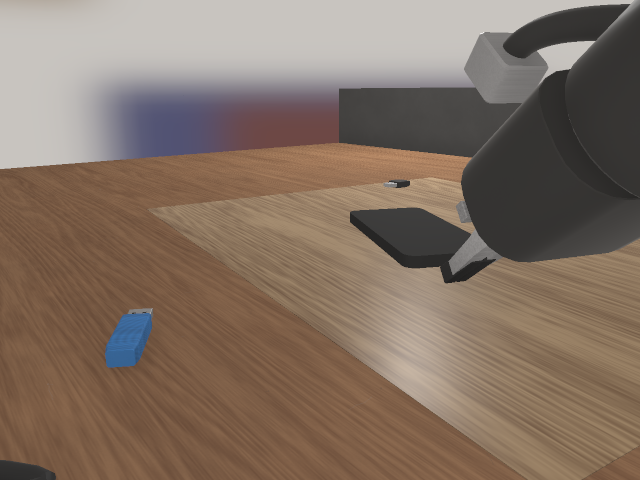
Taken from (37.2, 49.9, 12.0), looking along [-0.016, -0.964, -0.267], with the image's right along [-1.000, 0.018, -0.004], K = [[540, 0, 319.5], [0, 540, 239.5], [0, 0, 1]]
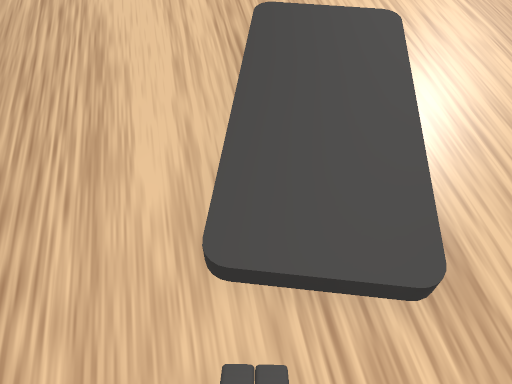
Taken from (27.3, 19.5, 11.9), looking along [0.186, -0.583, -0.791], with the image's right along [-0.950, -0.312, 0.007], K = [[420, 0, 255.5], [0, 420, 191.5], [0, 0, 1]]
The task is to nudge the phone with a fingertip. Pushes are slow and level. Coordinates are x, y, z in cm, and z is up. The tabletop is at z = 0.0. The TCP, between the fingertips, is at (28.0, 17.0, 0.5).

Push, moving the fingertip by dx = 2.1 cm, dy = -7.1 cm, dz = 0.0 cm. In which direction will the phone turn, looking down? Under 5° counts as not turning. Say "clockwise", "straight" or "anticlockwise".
clockwise
